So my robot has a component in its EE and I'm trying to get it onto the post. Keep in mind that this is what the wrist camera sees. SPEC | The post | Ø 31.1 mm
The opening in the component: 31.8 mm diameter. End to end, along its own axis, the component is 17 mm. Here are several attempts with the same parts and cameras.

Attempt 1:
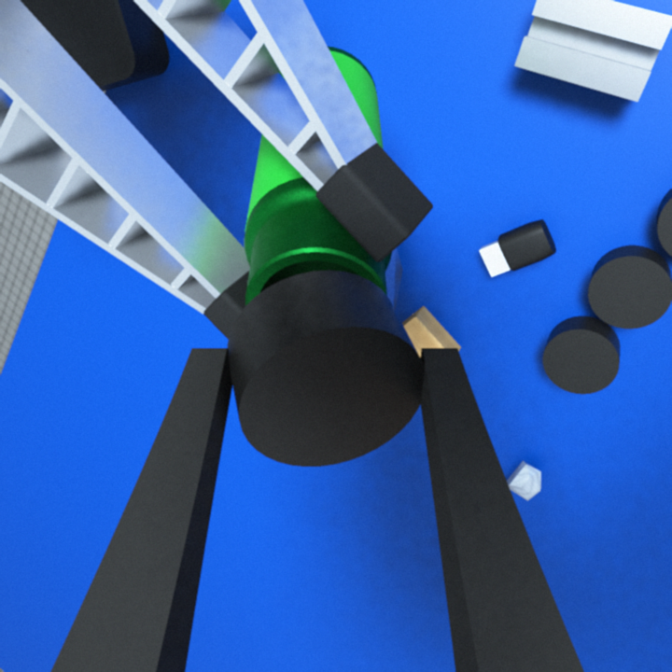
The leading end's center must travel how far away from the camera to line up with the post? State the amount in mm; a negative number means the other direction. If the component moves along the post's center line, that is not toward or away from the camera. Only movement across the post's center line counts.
+3.0

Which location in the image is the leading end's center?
(314,342)

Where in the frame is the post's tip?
(316,307)

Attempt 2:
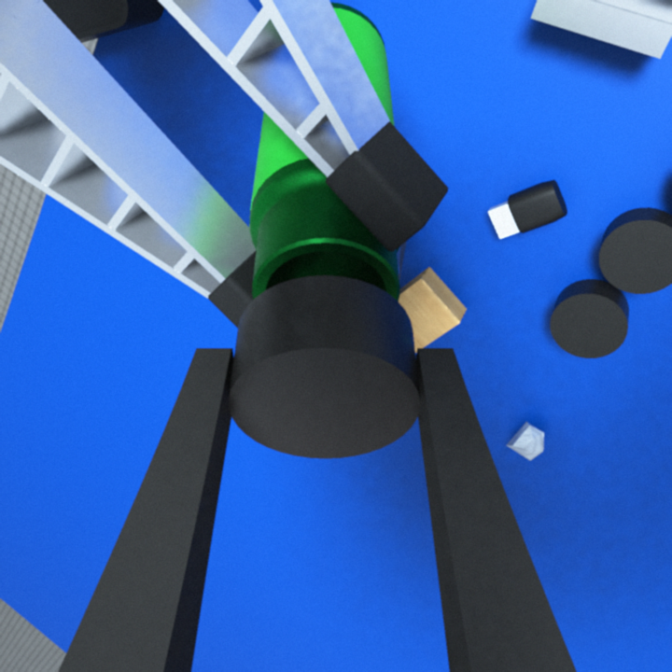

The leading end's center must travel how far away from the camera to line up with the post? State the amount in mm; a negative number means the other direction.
0.0

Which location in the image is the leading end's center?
(325,337)

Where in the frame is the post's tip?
(326,297)

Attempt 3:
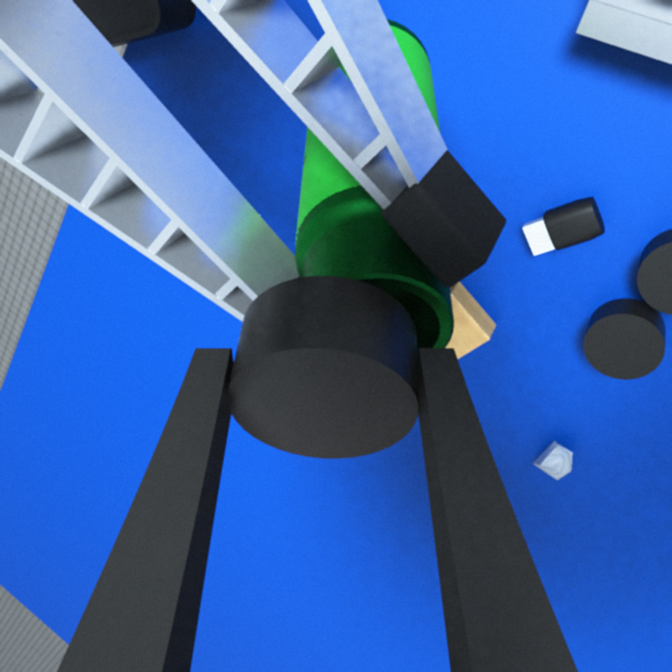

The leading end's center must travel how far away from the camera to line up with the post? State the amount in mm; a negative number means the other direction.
+0.7

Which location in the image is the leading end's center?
(329,337)

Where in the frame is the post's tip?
(376,331)
